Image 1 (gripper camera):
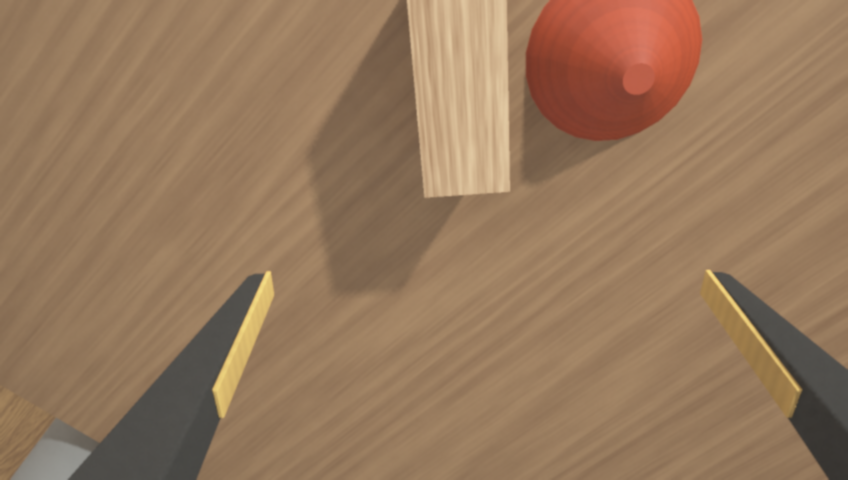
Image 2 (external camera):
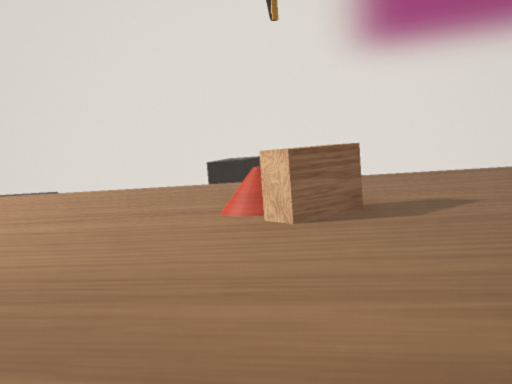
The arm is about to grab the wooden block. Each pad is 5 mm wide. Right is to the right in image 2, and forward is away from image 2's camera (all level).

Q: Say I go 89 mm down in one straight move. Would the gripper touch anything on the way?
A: No
